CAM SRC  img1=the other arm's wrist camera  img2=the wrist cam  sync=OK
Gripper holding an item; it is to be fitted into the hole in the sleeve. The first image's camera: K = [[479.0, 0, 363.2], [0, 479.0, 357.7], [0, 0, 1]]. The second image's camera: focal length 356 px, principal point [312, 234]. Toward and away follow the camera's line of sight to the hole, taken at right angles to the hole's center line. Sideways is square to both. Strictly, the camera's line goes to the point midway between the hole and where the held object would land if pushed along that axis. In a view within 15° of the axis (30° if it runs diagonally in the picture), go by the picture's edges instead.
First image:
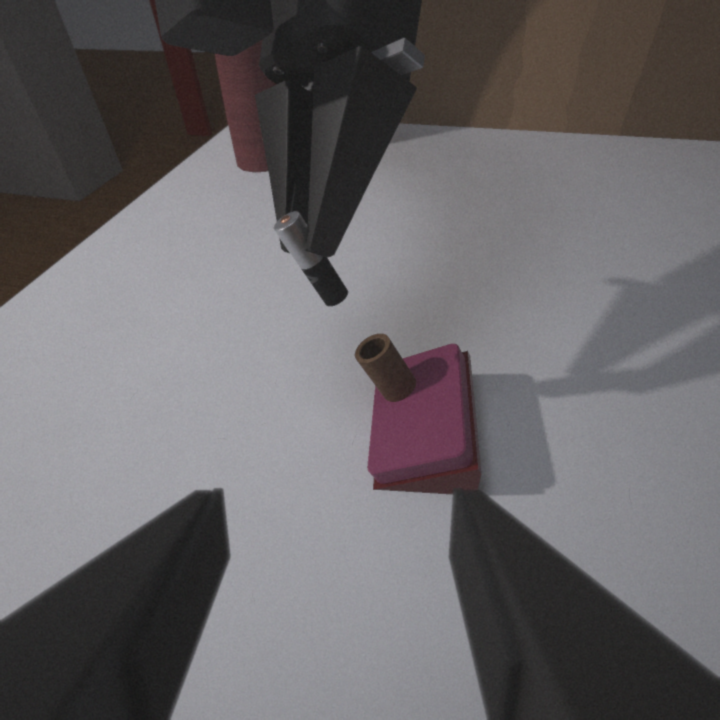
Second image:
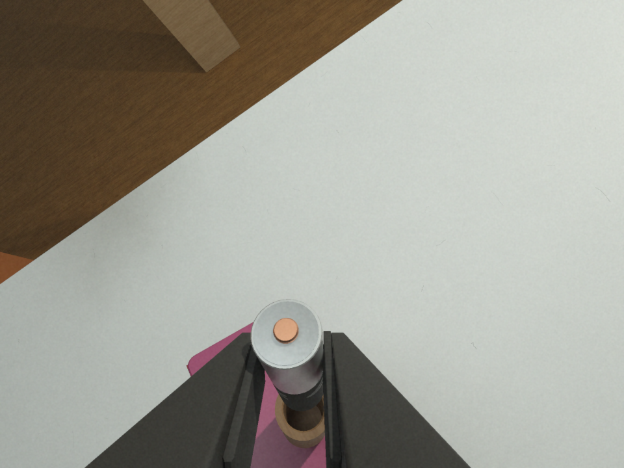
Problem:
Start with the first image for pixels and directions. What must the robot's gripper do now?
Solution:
It's lined up and straight, so push it straight in.
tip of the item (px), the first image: [336, 297]
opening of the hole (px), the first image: [372, 347]
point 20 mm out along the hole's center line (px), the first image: [355, 324]
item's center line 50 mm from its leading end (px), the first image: [285, 220]
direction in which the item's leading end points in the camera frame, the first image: [0.44, 0.65, 0.62]
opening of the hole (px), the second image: [303, 407]
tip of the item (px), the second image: [301, 386]
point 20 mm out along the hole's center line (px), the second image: [302, 398]
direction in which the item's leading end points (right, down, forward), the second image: [0.04, 0.57, 0.82]
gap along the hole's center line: 40.3 mm
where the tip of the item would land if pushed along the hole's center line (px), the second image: [304, 408]
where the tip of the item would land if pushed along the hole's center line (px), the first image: [371, 347]
